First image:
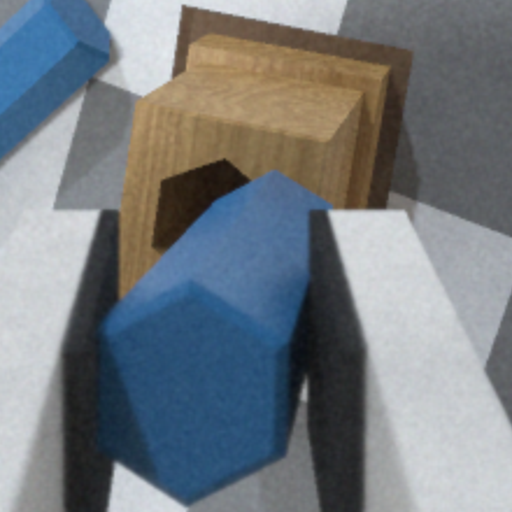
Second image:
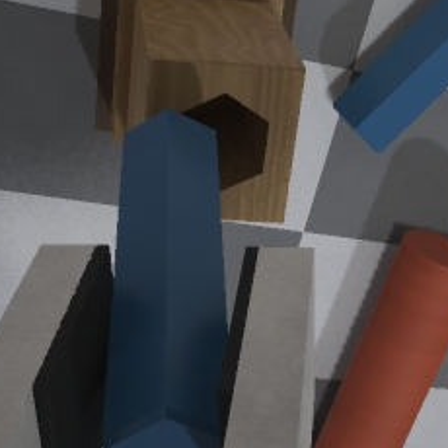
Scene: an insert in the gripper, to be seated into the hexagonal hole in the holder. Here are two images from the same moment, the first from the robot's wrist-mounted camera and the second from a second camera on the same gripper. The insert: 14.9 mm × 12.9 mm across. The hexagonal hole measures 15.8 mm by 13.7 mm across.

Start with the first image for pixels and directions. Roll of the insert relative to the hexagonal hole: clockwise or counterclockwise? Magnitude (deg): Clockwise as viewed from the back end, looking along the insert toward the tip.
Counterclockwise, 9 degrees

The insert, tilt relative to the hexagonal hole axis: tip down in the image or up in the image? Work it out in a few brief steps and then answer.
Tip at (273, 236)
50 mm back along its center line: (215, 342)
If it were straight, that would be at (157, 406)
The difference has a component of 66.3 px up in the image
At about 12.86 px/mm, that's 66.3 / 12.86 = 5.2 mm
Its back end leans asin(5.2 / 50) = 6° that way, so its tip points down in the image
Answer: Down

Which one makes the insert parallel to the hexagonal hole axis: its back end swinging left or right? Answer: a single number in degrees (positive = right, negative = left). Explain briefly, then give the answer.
Tip at (273, 236)
50 mm back along its center line: (215, 342)
If it were straight, that would be at (157, 406)
The difference has a component of 56.9 px right
At about 12.98 px/mm, that's 56.9 / 12.98 = 4.4 mm
Its back end leans asin(4.4 / 50) = 5° that way, so its tip points left
Answer: -5

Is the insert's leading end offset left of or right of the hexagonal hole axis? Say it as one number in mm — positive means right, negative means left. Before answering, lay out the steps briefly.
Tip at (273, 236), hexagonal hole at (214, 225)
Gap along the axis ≈ 2.2 mm
Pushed straight in, it lands at (277, 231)
Its miss has a component of 63.0 px right
Scale that way ≈ 8.77 px/mm
Offset = 63.0 / 8.77 = 7.2 mm
Answer: +7.2

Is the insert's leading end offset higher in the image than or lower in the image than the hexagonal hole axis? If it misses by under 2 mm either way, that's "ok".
ok
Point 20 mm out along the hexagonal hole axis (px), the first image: (170, 276)
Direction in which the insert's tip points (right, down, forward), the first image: [0.13, -0.01, 0.99]
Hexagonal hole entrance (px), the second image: (219, 144)
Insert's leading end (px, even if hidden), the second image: (171, 153)
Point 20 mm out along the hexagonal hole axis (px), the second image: (237, 202)
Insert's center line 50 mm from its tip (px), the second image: (170, 374)
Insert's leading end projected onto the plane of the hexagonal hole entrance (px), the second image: (170, 147)

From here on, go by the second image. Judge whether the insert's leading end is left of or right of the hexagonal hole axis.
Left

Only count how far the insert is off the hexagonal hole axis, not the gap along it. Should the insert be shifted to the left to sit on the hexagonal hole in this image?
No
